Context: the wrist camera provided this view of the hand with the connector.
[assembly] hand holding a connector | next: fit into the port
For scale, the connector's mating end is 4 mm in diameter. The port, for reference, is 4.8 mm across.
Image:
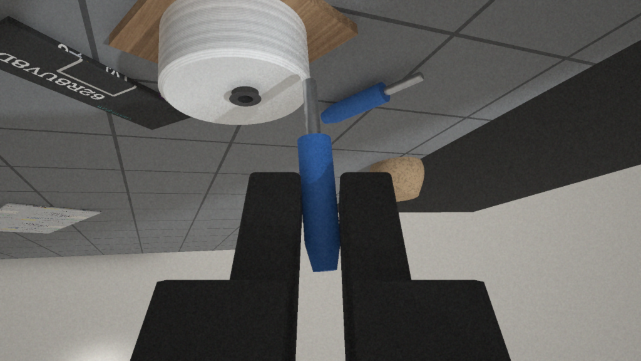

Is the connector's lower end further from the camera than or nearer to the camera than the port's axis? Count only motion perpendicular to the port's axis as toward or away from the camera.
Nearer
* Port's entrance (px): x=245, y=99
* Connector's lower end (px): x=309, y=80
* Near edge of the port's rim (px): x=244, y=95
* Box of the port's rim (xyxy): [237, 95, 253, 102]
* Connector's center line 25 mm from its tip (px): x=316, y=164
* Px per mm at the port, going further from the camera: 1.6
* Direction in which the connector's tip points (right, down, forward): [-0.08, -0.96, 0.26]
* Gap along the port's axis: 1 mm
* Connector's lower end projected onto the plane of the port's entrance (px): x=308, y=75
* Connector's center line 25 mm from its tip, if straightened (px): x=316, y=164
